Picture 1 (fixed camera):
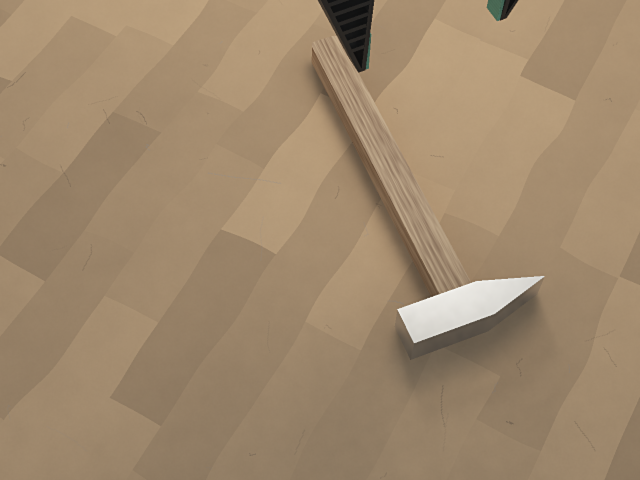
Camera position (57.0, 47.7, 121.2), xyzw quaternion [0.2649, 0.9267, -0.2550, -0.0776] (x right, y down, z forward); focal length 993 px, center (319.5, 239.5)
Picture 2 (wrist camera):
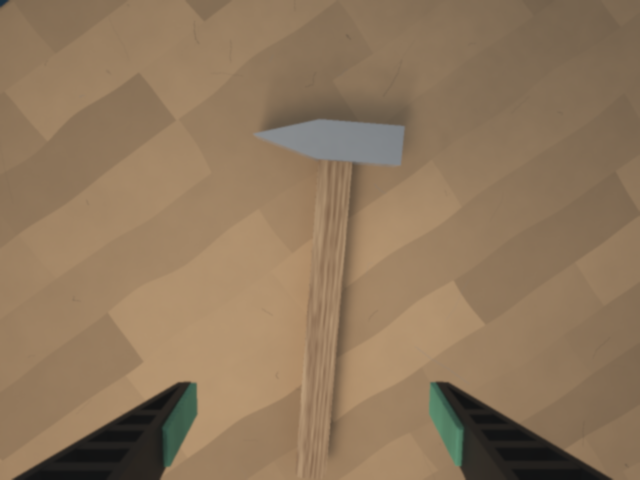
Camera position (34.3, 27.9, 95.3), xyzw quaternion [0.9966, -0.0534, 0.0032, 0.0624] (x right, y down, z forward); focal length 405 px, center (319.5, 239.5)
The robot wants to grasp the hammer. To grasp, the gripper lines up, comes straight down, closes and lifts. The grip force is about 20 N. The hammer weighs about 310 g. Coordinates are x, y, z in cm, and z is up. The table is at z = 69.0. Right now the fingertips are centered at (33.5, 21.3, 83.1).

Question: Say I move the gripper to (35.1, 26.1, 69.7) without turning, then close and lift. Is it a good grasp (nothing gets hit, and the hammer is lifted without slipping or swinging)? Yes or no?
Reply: Yes

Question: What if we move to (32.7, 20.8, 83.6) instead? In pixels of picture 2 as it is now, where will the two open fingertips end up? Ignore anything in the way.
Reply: (166, 426) and (406, 425)

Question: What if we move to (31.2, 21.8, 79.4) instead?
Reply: (165, 346) and (346, 346)
